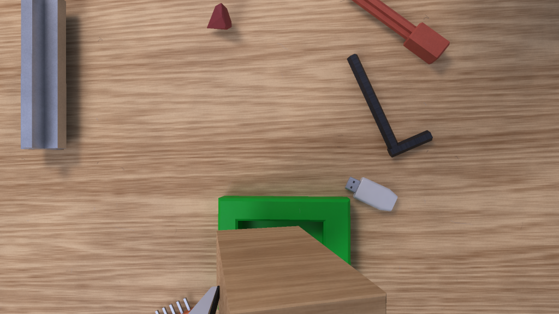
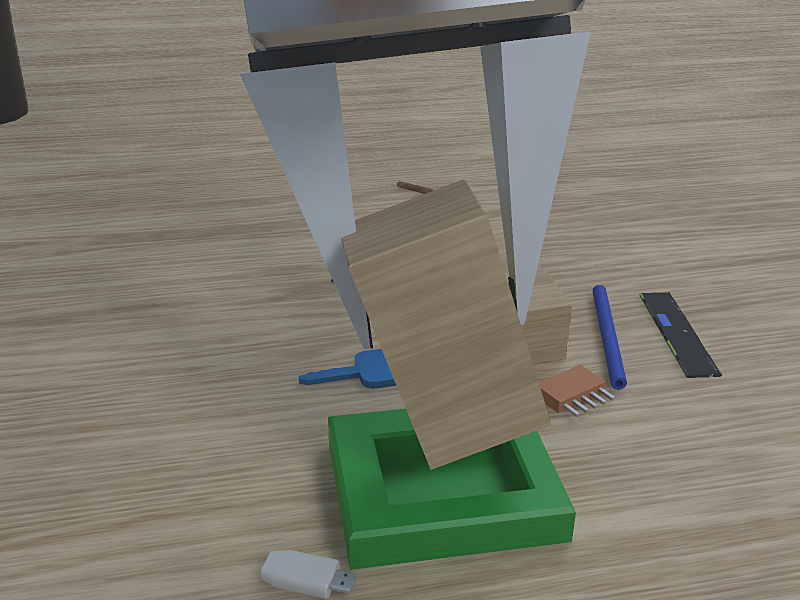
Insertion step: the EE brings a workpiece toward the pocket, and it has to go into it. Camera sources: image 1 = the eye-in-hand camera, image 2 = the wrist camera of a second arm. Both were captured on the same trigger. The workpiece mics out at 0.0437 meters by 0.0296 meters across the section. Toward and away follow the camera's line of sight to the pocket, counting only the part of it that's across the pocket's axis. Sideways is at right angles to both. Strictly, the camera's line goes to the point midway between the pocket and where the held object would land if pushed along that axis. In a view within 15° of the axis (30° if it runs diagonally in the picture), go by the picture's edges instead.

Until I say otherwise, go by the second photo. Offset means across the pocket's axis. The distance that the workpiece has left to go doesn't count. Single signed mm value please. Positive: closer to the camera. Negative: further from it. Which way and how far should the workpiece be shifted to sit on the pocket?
-1
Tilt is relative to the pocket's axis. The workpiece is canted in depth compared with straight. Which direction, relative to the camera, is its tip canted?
Away from the camera
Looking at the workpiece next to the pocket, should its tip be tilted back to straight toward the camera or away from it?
Its tip should be tilted back toward the camera.
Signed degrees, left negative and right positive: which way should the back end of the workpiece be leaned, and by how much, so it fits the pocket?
+18°
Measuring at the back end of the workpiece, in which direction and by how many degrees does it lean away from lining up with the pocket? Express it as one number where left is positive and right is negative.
+18°
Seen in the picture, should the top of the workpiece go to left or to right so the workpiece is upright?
right
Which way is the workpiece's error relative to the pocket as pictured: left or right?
Right
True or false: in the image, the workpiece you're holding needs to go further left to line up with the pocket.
True
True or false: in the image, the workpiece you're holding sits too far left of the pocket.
False
